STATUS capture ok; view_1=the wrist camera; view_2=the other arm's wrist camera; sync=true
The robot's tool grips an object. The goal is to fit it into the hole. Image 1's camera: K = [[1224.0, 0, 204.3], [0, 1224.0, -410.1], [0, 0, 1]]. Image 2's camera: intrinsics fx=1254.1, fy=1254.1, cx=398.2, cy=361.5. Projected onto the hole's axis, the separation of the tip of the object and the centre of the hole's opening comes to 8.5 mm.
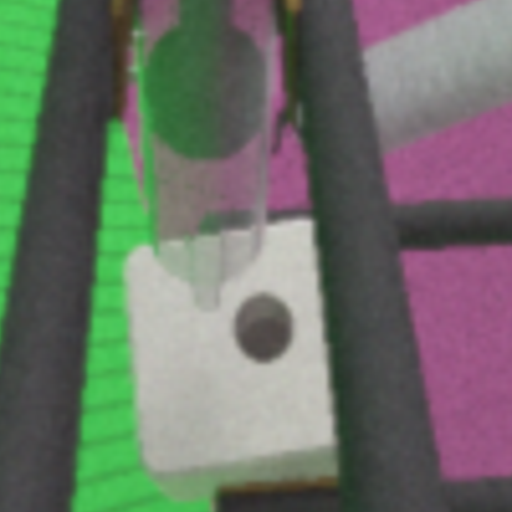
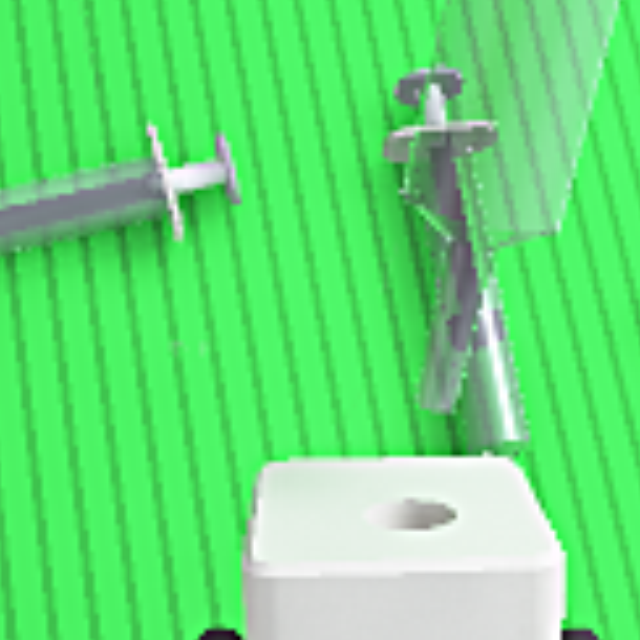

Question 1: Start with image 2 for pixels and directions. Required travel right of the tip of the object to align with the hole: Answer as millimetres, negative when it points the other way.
-2
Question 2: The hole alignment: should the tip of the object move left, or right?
left
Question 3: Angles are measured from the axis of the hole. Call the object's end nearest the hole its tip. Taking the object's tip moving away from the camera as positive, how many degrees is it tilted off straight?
5.0°
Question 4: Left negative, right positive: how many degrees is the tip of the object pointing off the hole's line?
-12.8°
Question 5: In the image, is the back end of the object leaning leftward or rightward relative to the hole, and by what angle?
Rightward, 12.8°
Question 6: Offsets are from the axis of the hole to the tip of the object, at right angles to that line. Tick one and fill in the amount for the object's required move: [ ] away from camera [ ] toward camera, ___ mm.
Toward camera, 7 mm
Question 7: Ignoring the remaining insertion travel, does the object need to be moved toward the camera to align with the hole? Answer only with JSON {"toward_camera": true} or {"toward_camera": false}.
{"toward_camera": true}
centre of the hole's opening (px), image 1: (263, 327)
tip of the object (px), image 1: (206, 297)
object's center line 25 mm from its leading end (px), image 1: (206, 198)
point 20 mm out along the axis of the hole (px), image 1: (256, 293)
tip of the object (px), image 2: (434, 404)
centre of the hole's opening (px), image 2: (410, 514)
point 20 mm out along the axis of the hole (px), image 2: (408, 297)
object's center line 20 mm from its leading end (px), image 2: (483, 200)
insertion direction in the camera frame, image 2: [0.01, 0.97, 0.22]
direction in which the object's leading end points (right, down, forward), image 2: [-0.21, 0.93, 0.30]
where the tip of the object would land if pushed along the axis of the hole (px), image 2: (434, 489)
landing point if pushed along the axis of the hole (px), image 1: (211, 311)
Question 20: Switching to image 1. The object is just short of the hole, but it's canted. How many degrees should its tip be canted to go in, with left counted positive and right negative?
-4.2°
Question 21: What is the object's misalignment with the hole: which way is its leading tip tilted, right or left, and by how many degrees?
Left, 4.2 degrees
